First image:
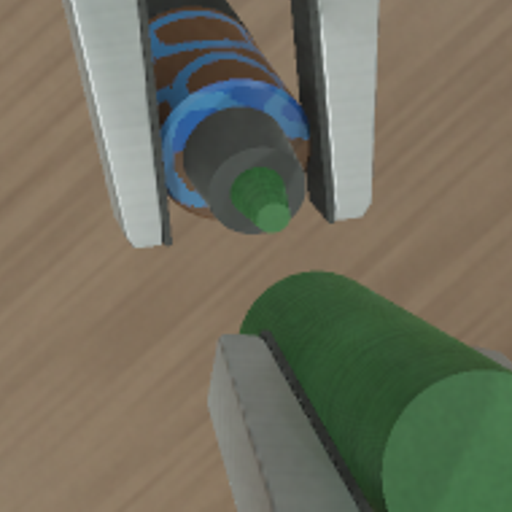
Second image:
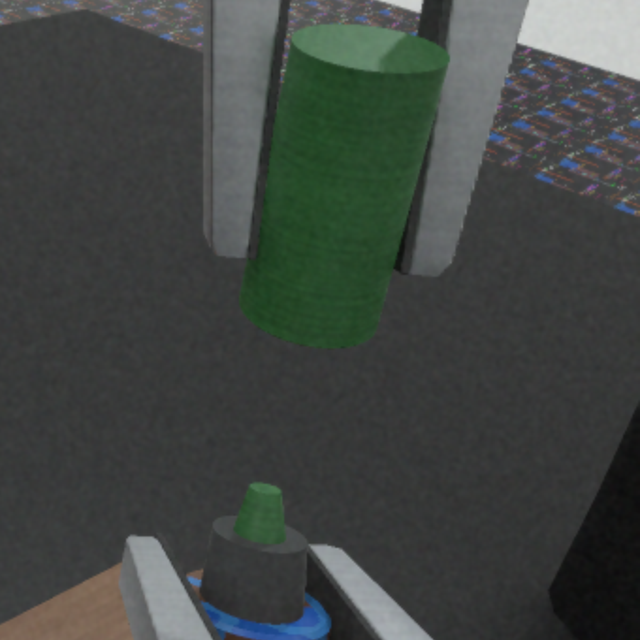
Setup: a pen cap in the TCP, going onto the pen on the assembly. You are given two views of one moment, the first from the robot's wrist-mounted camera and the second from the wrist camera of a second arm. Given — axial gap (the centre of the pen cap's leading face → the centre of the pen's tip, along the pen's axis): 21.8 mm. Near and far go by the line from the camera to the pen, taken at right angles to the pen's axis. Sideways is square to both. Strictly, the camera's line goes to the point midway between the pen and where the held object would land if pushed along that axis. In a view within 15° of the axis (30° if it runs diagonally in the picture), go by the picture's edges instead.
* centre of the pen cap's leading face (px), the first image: (315, 352)
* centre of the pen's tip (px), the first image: (273, 218)
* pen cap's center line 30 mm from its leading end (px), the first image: (460, 457)
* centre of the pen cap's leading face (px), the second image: (306, 313)
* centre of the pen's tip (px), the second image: (265, 488)
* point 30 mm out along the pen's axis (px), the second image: (296, 246)
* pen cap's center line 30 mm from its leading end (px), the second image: (361, 79)
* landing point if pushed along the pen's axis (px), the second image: (283, 485)
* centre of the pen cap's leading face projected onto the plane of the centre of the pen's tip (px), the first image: (247, 231)
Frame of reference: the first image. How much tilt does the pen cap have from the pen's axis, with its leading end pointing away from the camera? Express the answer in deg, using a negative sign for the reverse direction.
+16
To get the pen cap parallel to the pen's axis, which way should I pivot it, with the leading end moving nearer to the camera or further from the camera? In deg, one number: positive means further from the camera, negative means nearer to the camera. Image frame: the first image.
-16
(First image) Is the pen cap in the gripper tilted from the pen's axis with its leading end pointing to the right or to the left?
left
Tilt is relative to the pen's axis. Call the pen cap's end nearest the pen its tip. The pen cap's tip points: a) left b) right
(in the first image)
a
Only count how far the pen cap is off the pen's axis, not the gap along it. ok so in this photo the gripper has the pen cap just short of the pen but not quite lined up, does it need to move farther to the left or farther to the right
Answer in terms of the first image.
farther to the right
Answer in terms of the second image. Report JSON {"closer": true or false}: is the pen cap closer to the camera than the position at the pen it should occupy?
{"closer": false}
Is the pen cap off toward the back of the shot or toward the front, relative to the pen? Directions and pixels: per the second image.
Toward the back
